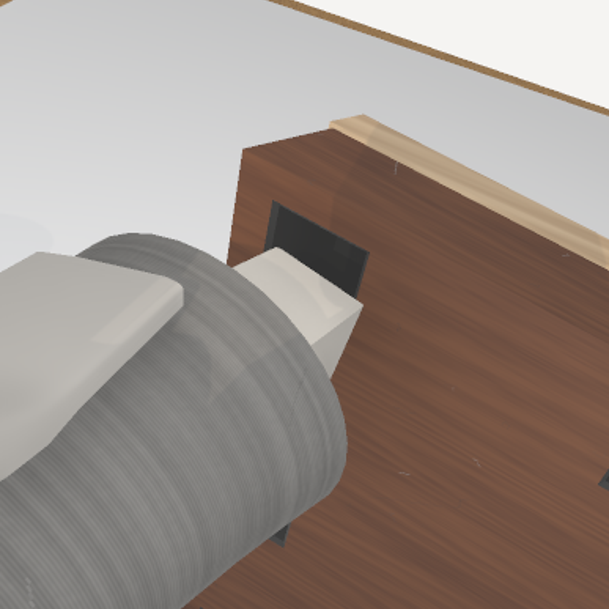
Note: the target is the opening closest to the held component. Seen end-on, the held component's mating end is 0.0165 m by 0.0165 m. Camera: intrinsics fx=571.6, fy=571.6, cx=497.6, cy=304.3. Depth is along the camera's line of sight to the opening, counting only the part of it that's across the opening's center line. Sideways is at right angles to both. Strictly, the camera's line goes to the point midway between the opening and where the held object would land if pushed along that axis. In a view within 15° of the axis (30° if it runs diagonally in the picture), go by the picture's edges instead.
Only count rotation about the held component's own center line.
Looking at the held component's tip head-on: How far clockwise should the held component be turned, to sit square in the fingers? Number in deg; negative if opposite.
13
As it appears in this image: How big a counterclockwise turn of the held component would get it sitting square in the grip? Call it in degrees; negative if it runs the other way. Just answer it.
13
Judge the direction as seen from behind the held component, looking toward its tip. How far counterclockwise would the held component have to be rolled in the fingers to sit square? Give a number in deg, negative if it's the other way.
13
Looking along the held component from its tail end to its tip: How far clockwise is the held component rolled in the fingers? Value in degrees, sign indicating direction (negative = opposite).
13
